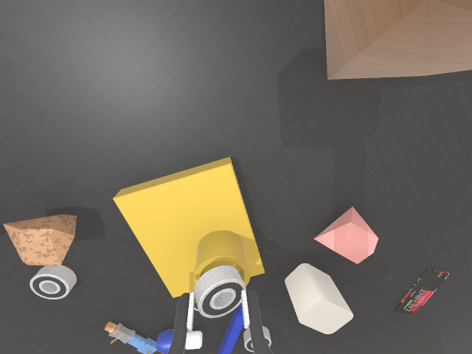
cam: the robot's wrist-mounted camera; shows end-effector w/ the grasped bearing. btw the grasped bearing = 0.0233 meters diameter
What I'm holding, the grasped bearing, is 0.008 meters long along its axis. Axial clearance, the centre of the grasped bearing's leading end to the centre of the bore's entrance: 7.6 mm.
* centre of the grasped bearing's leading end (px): (217, 284)
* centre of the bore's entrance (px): (222, 277)
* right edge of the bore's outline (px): (244, 276)
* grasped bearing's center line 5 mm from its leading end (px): (220, 293)
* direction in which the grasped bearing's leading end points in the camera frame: [-0.38, -0.38, 0.85]
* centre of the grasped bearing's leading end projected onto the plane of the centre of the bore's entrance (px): (217, 271)
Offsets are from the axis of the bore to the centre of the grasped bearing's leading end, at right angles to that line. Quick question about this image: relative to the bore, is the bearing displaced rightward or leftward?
It's displaced leftward.
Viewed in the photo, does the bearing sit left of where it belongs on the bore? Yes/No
Yes
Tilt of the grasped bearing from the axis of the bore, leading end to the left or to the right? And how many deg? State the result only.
left, 18°
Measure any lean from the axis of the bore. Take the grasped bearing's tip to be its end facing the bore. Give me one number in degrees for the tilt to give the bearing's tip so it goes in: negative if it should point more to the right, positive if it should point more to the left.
-18°
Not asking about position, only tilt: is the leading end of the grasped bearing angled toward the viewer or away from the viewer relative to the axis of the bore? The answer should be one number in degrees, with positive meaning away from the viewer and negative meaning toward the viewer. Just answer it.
0
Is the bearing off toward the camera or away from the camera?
toward the camera
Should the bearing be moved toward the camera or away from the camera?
away from the camera
